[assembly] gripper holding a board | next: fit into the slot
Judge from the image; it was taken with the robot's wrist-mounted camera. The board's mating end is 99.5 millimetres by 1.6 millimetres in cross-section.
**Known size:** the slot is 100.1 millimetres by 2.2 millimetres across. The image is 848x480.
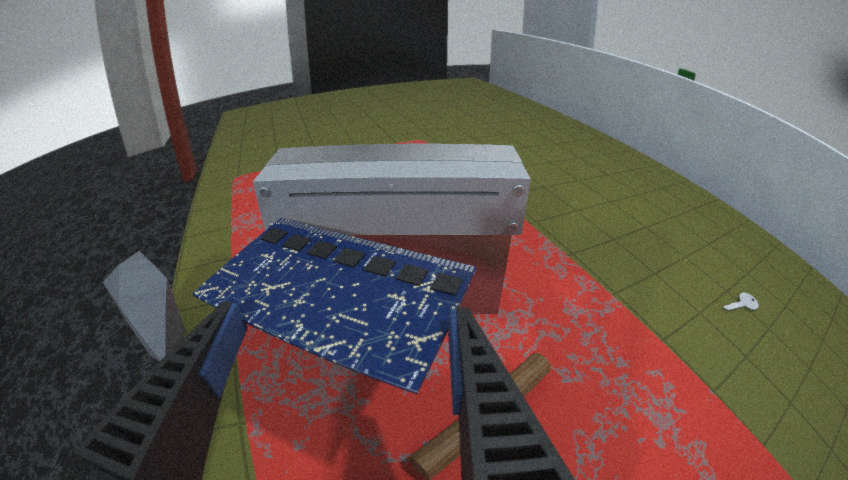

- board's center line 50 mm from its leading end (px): x=299, y=317
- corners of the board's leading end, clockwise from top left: x=284, y=218, x=470, y=264, x=470, y=268, x=285, y=221
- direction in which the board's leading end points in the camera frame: [0.37, -0.54, 0.76]
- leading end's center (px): x=366, y=240
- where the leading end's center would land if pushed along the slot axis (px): x=371, y=216
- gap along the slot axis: 19.7 mm
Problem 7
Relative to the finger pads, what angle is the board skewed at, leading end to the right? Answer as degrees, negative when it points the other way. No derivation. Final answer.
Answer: 21.9
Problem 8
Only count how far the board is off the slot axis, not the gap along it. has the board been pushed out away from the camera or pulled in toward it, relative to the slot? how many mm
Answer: pushed out away from the camera, 14.7 mm
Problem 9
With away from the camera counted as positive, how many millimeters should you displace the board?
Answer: -14.7 mm
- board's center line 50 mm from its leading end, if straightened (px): x=349, y=327
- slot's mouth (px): x=391, y=193
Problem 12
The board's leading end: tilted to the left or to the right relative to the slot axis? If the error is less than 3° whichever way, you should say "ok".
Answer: right
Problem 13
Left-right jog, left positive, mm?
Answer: -7.2 mm
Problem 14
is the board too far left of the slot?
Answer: yes
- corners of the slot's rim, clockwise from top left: x=292, y=193, x=495, y=191, x=494, y=195, x=293, y=197
